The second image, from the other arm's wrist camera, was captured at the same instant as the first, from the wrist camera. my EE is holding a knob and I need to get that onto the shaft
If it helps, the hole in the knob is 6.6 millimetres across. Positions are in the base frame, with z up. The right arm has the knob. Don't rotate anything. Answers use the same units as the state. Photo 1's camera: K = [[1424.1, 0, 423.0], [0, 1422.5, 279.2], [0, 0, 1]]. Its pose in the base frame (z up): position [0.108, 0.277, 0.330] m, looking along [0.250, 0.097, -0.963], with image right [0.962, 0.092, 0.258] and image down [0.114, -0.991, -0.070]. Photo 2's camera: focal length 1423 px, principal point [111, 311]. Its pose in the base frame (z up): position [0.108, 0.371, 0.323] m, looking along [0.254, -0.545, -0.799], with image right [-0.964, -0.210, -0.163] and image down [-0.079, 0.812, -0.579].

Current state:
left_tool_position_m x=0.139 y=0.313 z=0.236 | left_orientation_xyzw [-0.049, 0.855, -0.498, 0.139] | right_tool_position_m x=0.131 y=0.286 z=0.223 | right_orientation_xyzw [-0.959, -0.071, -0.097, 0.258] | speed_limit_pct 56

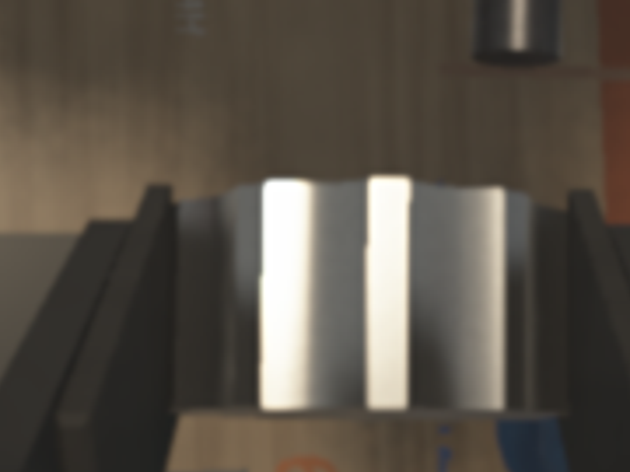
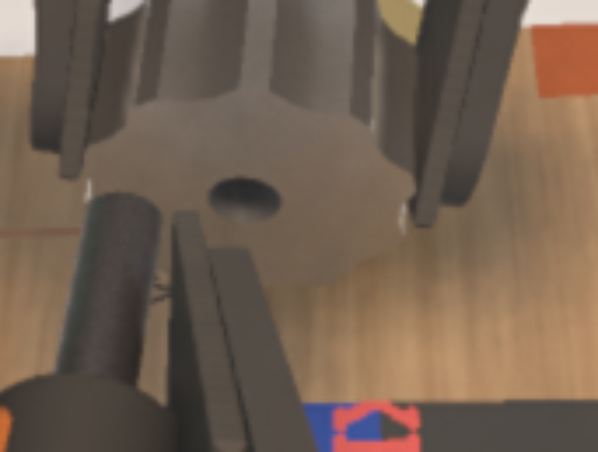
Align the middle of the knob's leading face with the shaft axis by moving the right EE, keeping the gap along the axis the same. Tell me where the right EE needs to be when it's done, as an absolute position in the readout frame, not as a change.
x=0.139 y=0.286 z=0.233
